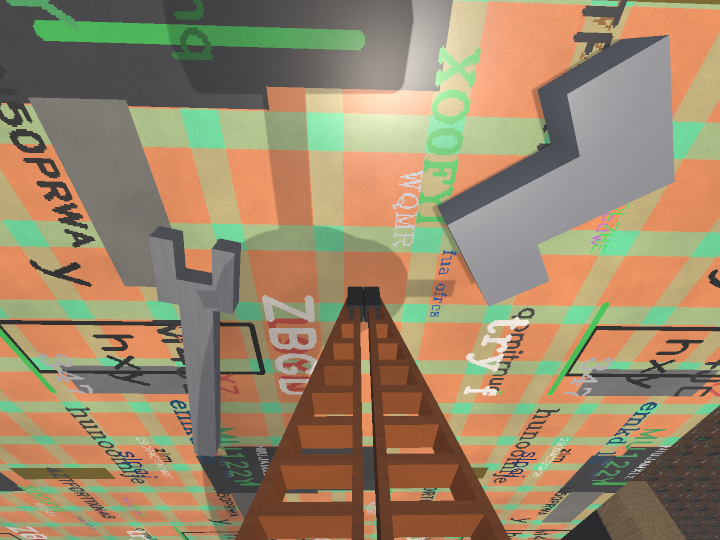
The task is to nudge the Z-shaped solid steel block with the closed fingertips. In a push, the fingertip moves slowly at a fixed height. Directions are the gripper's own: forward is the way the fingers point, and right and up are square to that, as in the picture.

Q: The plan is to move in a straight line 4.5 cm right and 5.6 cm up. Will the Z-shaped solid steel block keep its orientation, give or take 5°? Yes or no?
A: No
